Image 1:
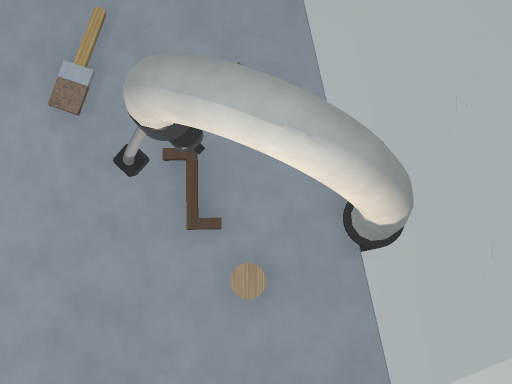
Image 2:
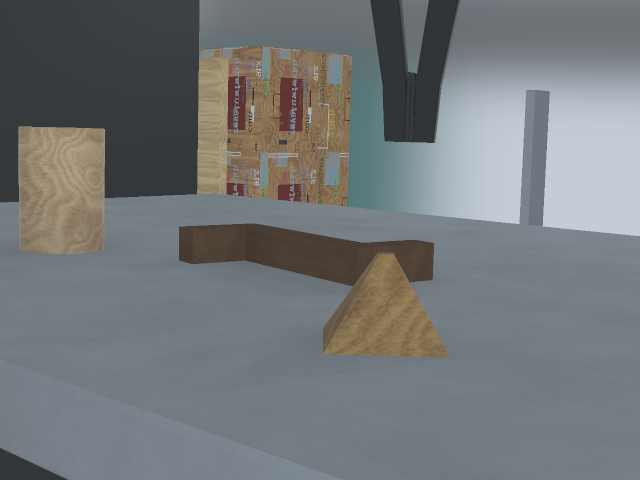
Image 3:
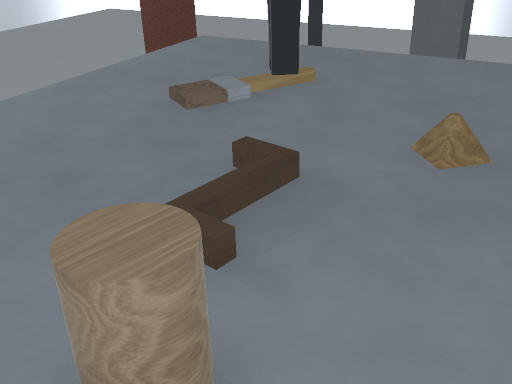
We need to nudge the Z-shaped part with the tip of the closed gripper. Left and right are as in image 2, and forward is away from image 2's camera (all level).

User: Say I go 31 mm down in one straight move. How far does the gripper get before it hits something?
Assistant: All the way
